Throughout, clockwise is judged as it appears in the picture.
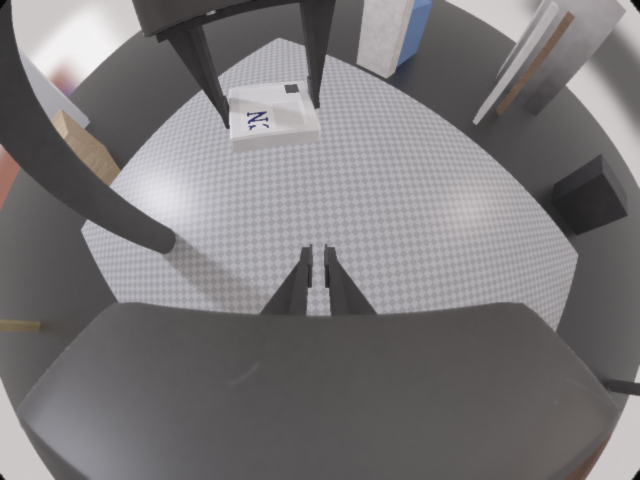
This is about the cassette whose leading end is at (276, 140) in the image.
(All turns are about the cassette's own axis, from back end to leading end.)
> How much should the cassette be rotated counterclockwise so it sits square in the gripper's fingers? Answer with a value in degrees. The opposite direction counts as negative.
+9.2
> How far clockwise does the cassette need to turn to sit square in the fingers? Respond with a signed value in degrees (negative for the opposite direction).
-9.2
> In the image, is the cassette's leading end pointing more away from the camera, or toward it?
Toward
